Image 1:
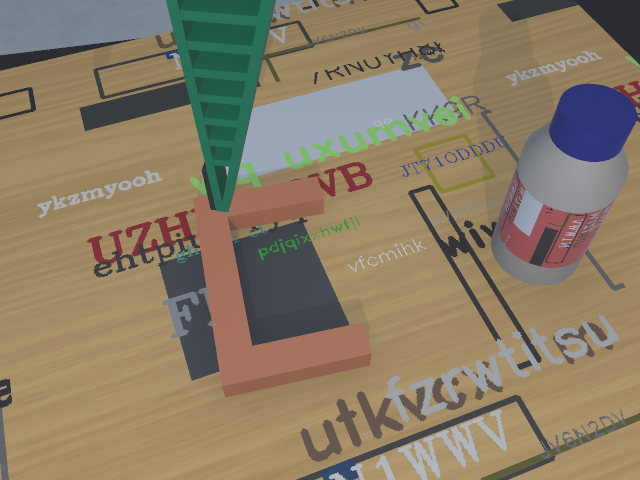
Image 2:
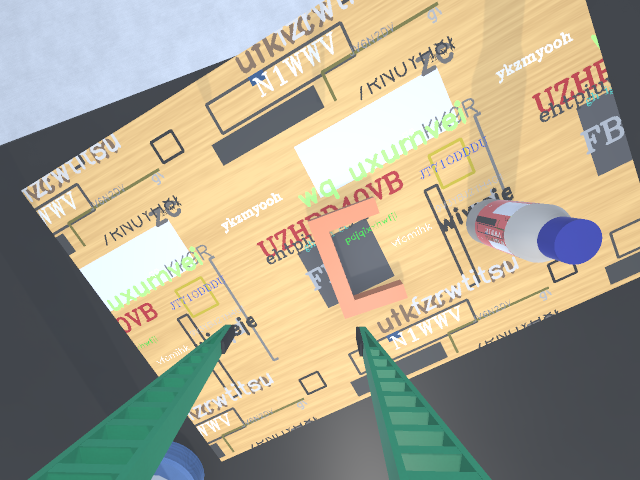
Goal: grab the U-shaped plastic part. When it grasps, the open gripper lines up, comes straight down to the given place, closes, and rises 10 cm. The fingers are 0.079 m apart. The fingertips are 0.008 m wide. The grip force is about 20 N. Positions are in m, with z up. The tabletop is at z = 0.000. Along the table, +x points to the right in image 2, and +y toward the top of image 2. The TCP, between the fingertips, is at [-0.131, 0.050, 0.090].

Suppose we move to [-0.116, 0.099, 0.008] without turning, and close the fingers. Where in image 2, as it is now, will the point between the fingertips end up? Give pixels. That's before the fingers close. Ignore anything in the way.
[320, 234]

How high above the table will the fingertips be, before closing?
0.008 m

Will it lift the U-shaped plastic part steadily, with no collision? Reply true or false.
true

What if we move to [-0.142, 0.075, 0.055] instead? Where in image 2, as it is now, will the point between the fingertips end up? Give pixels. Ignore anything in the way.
[285, 277]

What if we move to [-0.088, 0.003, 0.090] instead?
[359, 394]
